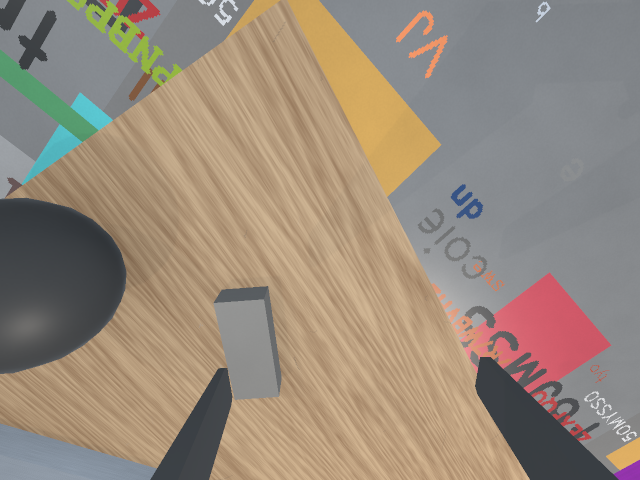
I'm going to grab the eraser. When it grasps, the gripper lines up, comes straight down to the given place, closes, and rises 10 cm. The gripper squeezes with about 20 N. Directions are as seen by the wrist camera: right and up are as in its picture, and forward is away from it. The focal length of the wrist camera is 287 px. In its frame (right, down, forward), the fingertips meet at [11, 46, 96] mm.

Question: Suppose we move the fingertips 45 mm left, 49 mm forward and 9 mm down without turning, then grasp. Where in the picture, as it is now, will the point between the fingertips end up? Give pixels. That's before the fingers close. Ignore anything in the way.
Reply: [254, 349]

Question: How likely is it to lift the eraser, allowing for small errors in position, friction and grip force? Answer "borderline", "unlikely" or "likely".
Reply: likely
